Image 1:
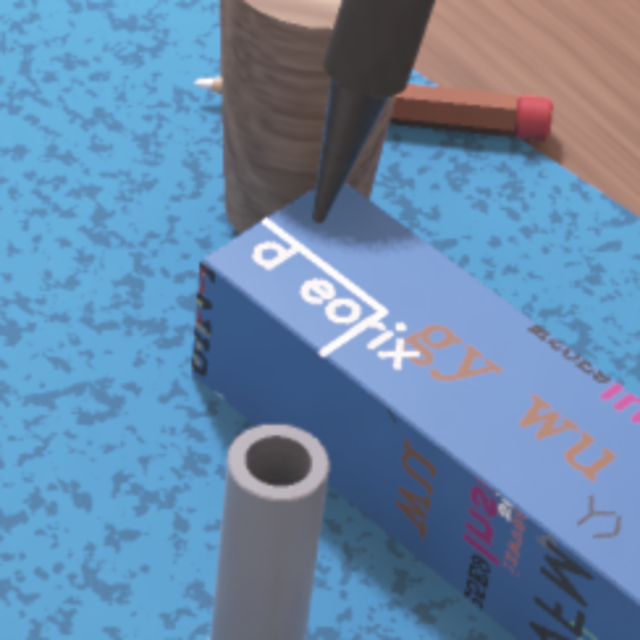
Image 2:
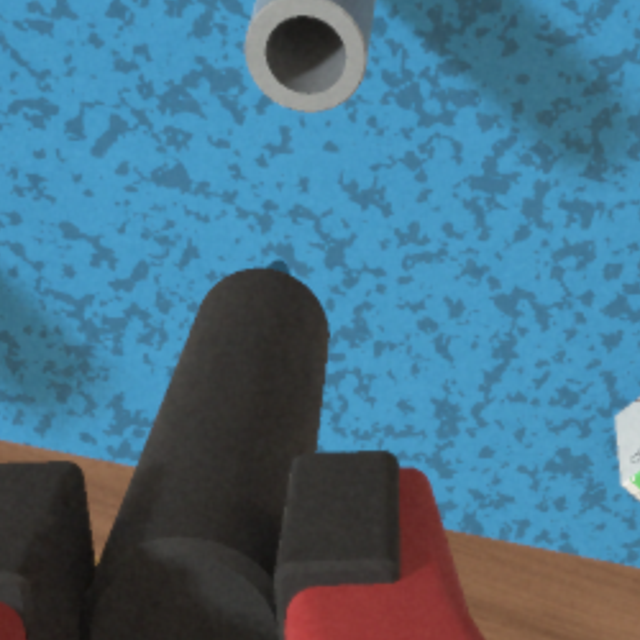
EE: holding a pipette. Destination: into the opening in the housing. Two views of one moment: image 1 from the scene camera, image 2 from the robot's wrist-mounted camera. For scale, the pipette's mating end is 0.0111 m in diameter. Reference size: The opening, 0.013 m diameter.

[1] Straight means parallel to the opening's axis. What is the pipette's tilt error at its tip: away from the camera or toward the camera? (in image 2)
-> The tip is off by 17° away from the camera.
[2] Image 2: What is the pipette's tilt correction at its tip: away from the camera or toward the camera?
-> The tip needs 17° toward the camera.
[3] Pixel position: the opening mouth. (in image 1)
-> (278, 461)
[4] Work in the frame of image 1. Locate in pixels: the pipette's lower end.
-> (317, 220)
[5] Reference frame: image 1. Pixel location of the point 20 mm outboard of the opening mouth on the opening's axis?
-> (286, 390)
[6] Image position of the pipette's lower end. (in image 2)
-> (279, 268)
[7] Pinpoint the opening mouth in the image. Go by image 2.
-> (305, 55)
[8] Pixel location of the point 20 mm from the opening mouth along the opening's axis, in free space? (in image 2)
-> (294, 110)
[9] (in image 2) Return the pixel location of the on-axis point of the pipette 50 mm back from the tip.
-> (249, 387)
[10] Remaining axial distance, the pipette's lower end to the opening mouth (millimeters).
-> 66 mm
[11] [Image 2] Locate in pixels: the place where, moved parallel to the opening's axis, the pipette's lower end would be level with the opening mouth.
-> (320, 55)
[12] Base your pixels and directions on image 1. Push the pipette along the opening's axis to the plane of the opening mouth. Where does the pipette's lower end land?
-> (288, 466)
